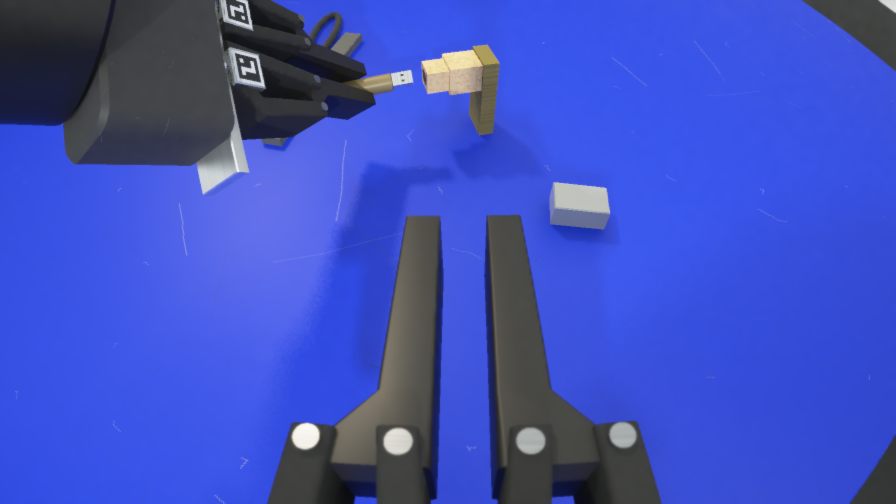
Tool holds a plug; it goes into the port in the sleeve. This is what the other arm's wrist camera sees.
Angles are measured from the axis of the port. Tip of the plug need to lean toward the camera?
No

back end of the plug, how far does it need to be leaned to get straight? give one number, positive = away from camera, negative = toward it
-7°

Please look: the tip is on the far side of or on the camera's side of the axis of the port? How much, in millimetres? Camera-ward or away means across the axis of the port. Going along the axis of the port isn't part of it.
Unclear from this view: somewhere between 14 mm to the camera's side and 0 mm. A closer look or another angle would help.

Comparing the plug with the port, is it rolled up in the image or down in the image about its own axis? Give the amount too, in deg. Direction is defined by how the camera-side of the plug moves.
Hard to tell from this view: somewhere between 26° down and 61° down. I'd look again from closer, or from another side.

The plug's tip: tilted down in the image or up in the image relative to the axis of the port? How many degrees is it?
Up, 1°

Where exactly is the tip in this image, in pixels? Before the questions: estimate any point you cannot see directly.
(412, 78)

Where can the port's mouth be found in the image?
(424, 77)

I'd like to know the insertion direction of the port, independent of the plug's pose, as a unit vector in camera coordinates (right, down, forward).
[0.96, -0.21, 0.17]

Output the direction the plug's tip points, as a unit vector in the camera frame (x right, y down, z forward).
[0.98, -0.19, 0.05]

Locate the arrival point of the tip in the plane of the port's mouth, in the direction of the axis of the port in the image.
(425, 76)

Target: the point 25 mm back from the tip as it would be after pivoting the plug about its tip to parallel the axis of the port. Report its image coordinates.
(370, 85)
